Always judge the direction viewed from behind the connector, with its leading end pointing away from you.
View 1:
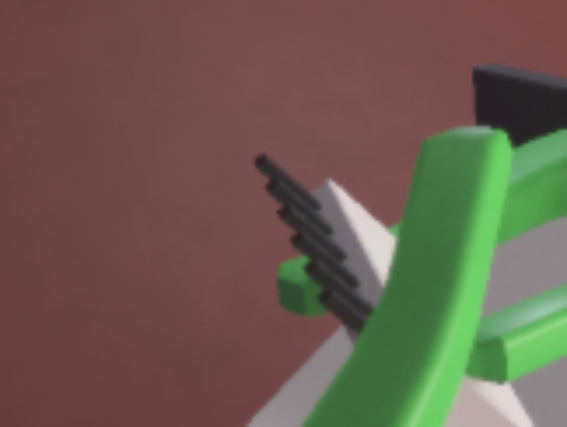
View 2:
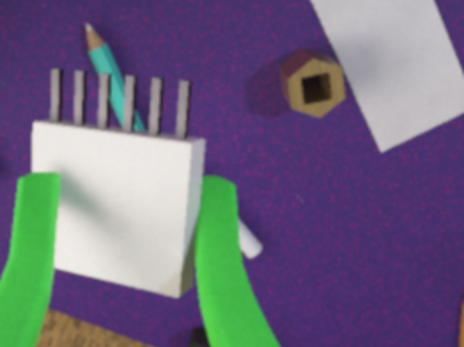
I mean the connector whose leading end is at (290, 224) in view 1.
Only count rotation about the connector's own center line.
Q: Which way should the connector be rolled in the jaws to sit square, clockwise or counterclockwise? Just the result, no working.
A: clockwise
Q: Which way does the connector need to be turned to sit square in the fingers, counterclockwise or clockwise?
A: clockwise
